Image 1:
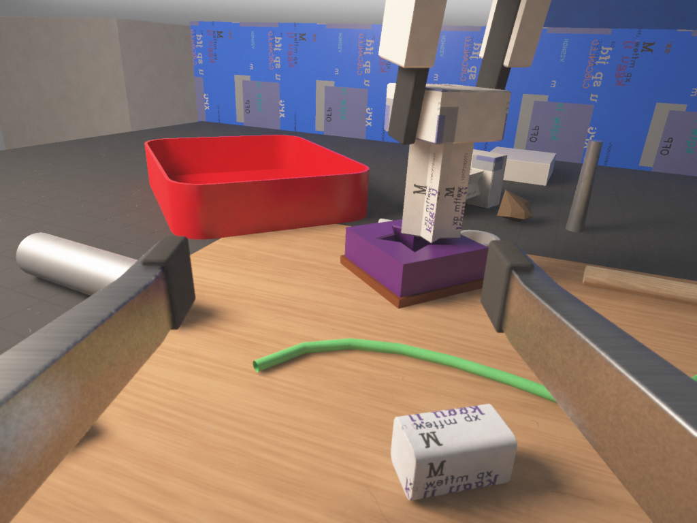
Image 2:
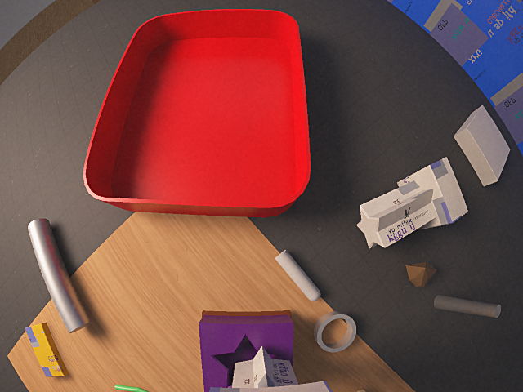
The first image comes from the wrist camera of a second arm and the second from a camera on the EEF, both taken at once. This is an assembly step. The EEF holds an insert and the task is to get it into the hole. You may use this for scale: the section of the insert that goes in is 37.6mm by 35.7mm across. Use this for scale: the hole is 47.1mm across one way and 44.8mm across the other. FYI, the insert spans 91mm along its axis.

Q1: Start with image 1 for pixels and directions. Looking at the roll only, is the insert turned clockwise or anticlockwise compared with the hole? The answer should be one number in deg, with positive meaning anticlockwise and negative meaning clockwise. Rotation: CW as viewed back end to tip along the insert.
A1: +1
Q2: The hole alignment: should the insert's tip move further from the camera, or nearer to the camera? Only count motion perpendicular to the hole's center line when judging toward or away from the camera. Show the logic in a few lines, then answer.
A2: Image 1: tip at (429, 233), hole at (414, 237)
Image 2: tip at (262, 368), hole at (247, 366)
Let g be the gap along the axis, d the offset away from image 1's camera, and s the offset to the right in image 1
s ≈ 9.6 mm
In image 1 it looks 3.1 mm out along the axis: 0.94 g + 0.34 d - 0.01 s = 3.1
In image 2 it looks 1.7 mm out along the axis: 0.47 g - 0.71 d + 0.52 s = 1.7
Solving: g = 1.4 mm, d = 5.6 mm
Answer: Nearer
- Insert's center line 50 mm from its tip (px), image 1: (439, 157)
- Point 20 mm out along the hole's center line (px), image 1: (417, 207)
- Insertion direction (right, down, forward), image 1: [-0.04, 0.92, 0.40]
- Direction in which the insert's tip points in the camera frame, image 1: [-0.05, 0.92, 0.40]
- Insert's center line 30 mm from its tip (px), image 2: (265, 390)
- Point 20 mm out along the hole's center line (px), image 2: (246, 379)
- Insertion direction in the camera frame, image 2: [-0.05, 0.23, 0.97]
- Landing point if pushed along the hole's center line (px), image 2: (262, 367)
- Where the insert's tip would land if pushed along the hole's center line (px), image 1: (429, 235)
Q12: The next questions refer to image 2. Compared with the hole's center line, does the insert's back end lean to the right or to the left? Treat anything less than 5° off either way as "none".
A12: none
